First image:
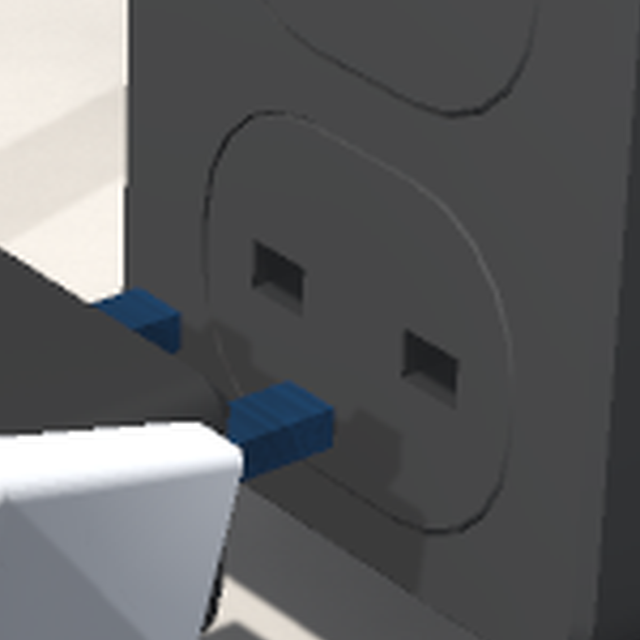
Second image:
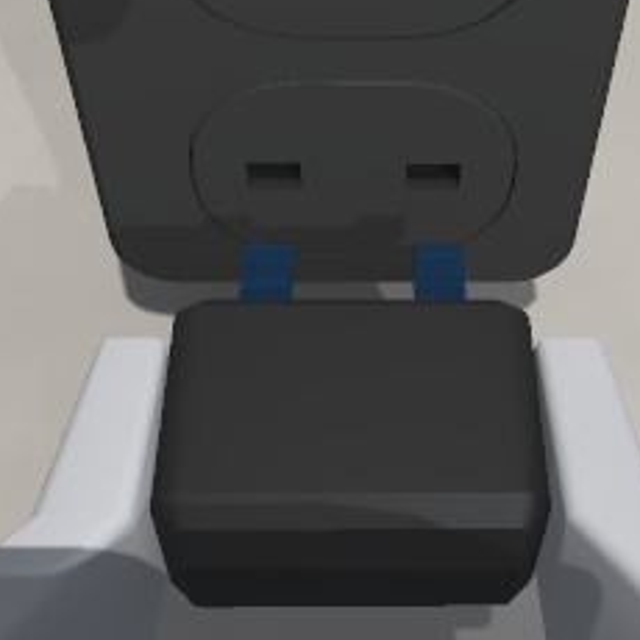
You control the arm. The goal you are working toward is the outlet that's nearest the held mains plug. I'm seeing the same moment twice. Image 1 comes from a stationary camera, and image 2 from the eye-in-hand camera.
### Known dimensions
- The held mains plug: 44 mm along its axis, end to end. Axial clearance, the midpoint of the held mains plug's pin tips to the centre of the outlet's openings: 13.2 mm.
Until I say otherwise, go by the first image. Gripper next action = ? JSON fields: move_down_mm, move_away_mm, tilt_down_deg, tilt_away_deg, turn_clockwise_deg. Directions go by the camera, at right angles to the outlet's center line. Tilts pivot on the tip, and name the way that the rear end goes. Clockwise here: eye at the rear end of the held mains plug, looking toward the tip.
{"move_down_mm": 0.0, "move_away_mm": 0.0, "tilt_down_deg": 0, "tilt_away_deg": 0, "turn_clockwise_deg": 0}
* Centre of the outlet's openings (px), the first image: x=352, y=322
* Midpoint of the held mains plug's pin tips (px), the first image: x=238, y=363
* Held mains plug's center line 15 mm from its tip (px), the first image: x=101, y=412
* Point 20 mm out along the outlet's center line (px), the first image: x=177, y=385
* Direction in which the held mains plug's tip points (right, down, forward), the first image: [0.68, -0.23, 0.69]
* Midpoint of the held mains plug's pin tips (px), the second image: x=353, y=250
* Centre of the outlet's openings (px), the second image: x=353, y=176
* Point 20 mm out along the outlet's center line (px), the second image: x=352, y=292
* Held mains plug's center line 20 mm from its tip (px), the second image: x=352, y=380
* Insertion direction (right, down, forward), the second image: [-0.02, -0.76, 0.65]
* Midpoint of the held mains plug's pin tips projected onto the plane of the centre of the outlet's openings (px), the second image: x=353, y=176
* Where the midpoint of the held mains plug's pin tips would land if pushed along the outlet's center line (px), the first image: x=352, y=323
